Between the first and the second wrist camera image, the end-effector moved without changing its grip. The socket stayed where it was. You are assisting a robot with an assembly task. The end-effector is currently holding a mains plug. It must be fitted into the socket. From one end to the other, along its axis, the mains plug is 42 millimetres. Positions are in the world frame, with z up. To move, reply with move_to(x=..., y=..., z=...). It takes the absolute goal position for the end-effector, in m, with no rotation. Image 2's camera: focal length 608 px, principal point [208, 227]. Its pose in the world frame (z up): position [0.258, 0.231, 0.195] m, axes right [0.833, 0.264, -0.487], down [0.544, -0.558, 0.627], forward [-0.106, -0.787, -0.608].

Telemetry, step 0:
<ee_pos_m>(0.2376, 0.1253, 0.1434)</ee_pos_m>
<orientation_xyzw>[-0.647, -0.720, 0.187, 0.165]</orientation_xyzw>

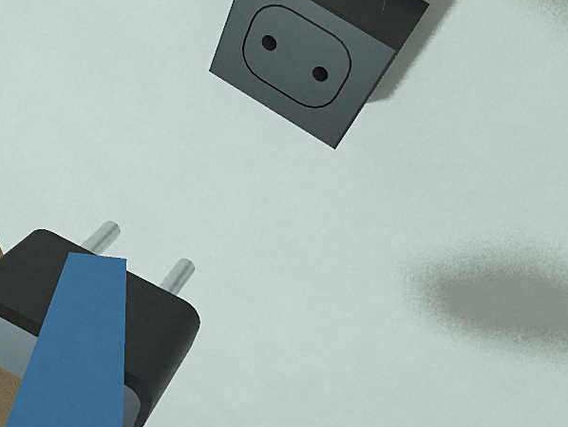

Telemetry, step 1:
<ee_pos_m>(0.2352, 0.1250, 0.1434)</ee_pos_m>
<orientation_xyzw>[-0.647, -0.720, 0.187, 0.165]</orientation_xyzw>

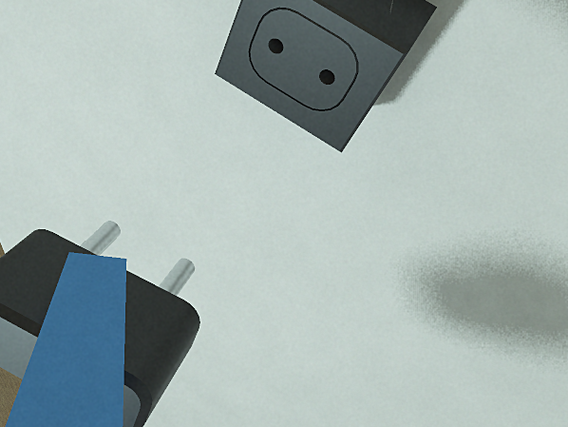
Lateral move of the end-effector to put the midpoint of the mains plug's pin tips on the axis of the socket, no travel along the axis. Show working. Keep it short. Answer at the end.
Now at (0.2352, 0.1250, 0.1434)
Move by (-0.0011, 0.0000, 0.0000)
x: 0.2352 - 0.0011 = 0.2341
y: 0.1250 + 0.0000 = 0.1250
z: 0.1434 + 0.0000 = 0.1434
So: move_to(x=0.2341, y=0.1250, z=0.1434)

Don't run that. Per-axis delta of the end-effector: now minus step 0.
(-0.0024, -0.0003, 0.0000)

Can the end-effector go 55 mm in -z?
move_to(x=0.2352, y=0.1250, z=0.0884)
